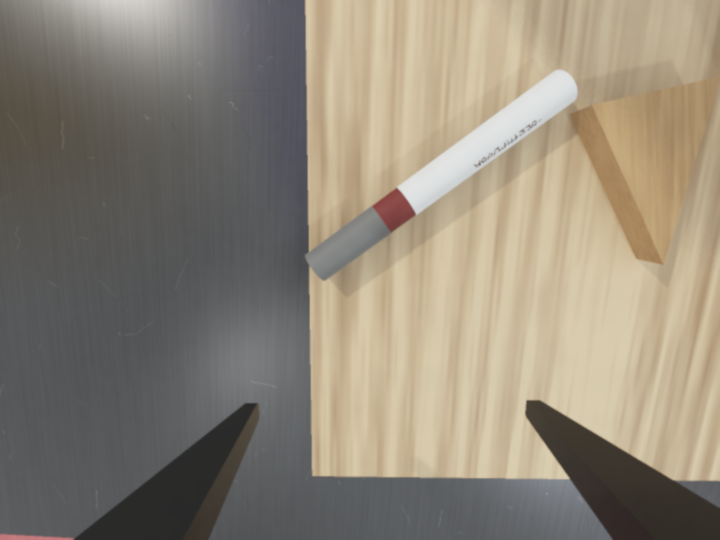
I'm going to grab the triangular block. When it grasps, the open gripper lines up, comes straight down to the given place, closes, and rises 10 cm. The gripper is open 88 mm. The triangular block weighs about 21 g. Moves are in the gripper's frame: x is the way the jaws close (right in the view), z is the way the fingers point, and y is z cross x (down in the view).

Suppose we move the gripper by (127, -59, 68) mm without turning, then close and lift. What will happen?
It's held firmly, and lifts cleanly.
